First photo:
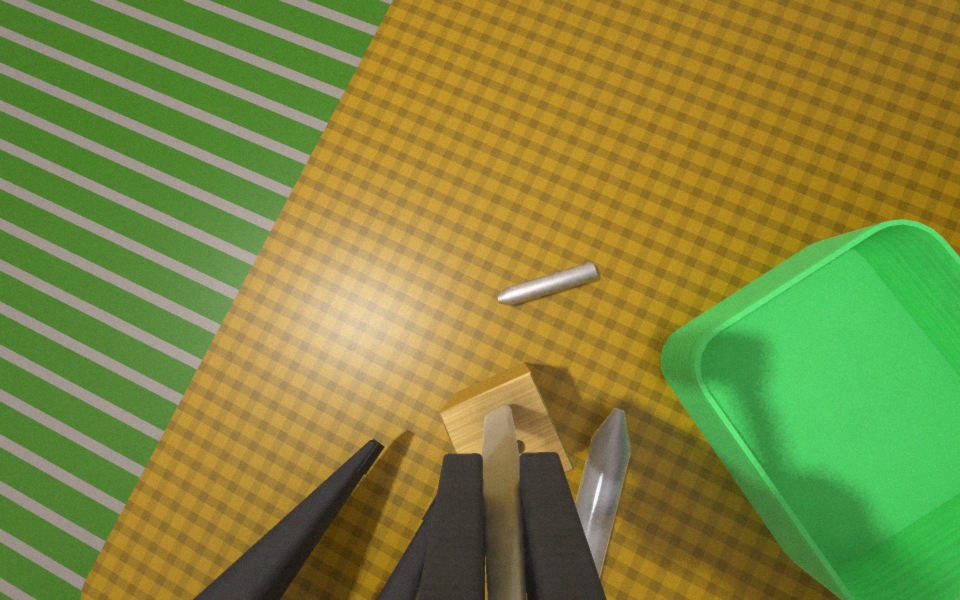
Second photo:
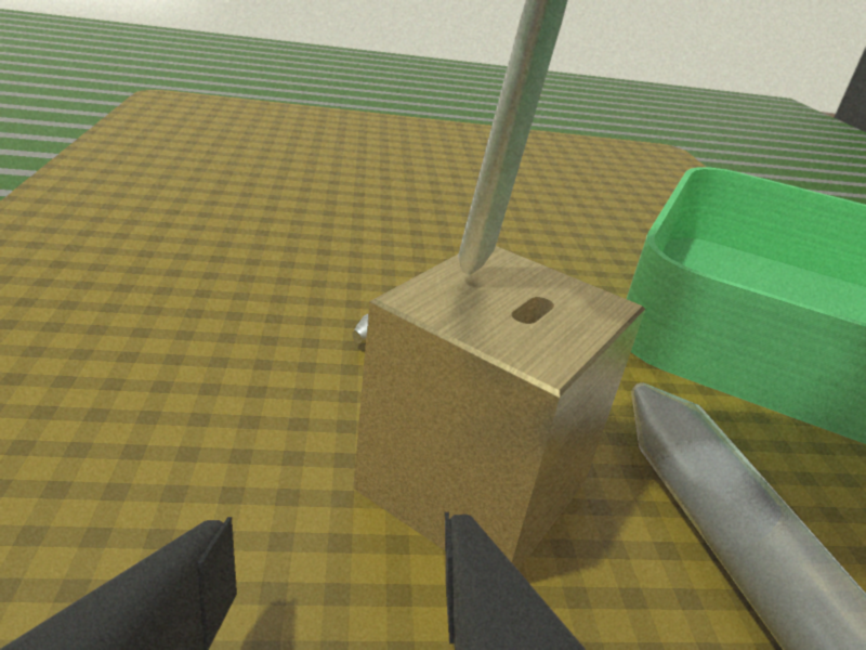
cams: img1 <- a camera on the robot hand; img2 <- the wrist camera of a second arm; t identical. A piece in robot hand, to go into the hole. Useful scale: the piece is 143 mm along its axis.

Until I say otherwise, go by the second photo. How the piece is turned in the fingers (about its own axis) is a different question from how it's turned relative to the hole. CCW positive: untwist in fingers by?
-26°

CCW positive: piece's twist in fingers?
+26°

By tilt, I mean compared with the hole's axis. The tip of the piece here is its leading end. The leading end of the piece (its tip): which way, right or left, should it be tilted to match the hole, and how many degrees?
Right, 5°

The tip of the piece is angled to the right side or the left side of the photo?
It is angled to the left side.

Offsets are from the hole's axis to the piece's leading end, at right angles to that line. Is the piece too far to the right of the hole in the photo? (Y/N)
N

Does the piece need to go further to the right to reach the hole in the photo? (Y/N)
Y

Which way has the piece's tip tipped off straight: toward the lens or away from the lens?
Away from the lens, by 3°.

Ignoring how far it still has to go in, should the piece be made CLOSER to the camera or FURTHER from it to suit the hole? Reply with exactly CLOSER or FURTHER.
CLOSER
